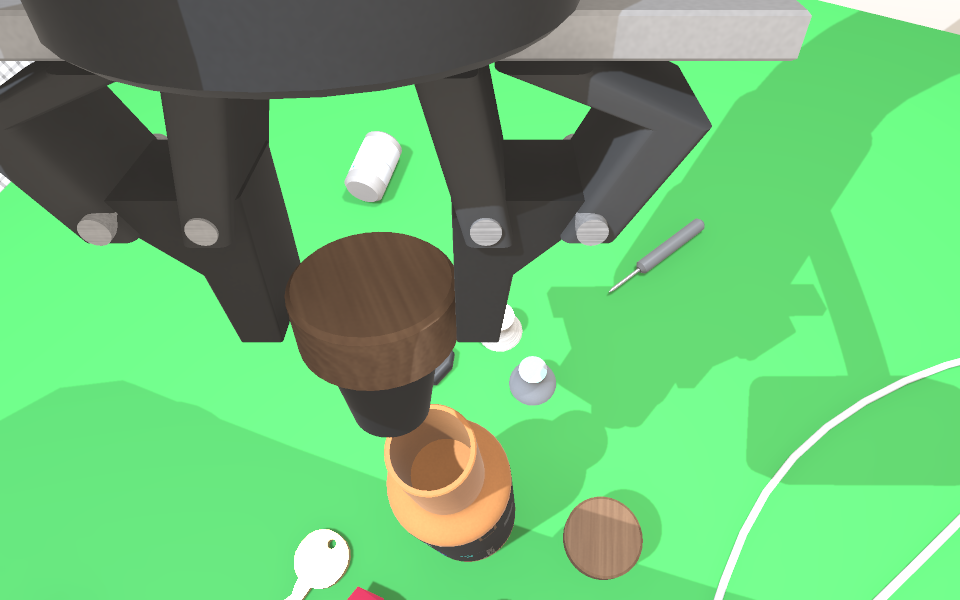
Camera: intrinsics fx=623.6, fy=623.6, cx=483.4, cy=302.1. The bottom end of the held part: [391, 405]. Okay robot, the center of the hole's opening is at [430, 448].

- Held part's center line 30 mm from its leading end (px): [375, 303]
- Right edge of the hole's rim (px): [470, 448]
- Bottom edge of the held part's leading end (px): [387, 437]
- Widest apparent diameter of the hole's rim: 84 px
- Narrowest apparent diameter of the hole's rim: 79 px
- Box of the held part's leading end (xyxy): [353, 376, 430, 437]
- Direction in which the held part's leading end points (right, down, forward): [0.00, 0.73, 0.68]
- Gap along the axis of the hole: 40.5 mm
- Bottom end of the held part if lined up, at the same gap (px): [403, 405]
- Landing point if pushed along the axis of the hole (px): [420, 448]
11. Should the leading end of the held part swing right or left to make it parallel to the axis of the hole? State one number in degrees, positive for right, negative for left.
3
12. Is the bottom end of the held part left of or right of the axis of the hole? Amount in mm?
Left, 2.5 mm
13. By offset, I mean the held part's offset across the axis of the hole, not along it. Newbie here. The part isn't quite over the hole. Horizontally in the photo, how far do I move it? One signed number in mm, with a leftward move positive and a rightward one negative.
-2.5 mm
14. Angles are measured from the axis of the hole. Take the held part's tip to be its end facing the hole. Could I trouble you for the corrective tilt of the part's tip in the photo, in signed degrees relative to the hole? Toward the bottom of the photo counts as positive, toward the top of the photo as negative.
-21°
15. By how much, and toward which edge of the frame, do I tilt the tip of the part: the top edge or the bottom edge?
21° toward the top edge
